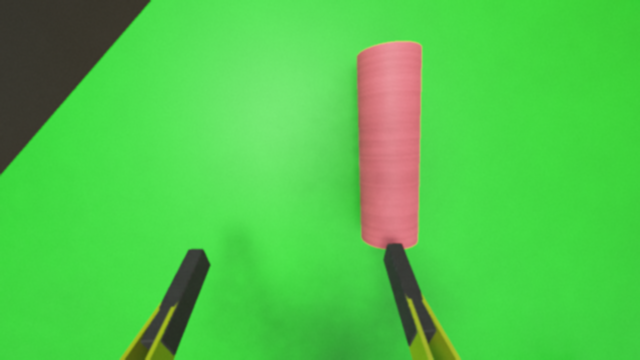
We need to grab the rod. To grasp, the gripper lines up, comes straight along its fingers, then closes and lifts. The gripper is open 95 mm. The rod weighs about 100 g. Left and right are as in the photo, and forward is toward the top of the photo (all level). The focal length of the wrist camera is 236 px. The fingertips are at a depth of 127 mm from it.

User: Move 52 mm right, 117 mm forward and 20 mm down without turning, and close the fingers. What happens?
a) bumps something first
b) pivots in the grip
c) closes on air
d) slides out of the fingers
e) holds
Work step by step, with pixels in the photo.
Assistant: Open fingertips: (304, 33) and (479, 32)
Their height above the table: 25 mm
Way in: clear.
The fingers overlap it by 15 mm from their tips.
They meet a corner or a slope.
That's too steep for friction to hold.
Answer: d
